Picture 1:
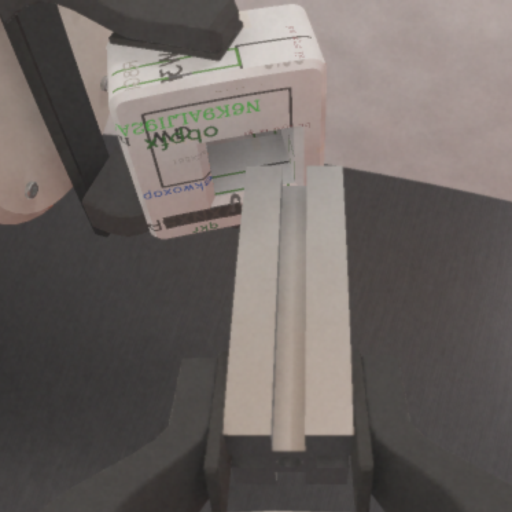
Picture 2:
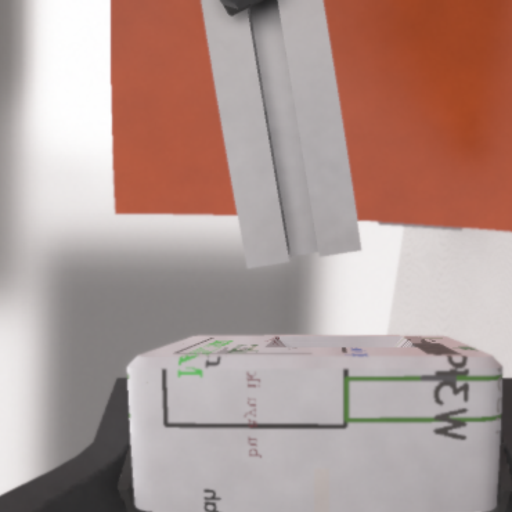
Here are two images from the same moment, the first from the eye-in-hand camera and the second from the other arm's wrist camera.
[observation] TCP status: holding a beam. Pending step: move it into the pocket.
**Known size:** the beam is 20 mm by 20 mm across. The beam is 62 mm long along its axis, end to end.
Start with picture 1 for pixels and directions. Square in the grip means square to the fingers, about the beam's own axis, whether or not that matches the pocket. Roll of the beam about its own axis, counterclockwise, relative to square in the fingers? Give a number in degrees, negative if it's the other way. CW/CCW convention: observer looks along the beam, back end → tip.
0

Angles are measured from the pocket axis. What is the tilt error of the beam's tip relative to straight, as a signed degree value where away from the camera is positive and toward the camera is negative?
+10°

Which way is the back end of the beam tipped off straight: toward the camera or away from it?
The back end is tipped toward the camera.

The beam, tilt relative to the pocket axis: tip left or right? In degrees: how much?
11 degrees right

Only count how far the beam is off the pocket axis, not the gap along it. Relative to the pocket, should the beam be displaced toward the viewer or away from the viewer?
Away from the viewer

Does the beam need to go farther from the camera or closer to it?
Farther from the camera, by 6 mm.

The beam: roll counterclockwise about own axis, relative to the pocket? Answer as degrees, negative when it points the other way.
-1

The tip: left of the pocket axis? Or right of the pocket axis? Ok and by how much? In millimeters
7 mm right

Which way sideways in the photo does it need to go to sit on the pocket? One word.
left
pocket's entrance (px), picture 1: (253, 169)
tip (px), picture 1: (295, 200)
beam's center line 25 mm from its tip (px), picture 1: (293, 288)
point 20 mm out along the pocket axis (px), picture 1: (269, 235)
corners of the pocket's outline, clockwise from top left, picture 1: (206, 148), (295, 132), (296, 188), (216, 202)
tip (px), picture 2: (306, 250)
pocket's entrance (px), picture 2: (340, 341)
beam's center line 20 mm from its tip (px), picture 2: (288, 144)
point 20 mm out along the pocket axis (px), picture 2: (340, 228)
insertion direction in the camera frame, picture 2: [0.00, 0.99, 0.12]
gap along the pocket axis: 16 mm
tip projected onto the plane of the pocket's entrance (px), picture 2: (306, 338)
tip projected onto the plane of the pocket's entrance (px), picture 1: (280, 146)

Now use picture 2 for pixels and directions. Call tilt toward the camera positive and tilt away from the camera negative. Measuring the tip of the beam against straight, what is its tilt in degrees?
-12°

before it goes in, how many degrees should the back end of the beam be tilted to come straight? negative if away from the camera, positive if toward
-12°
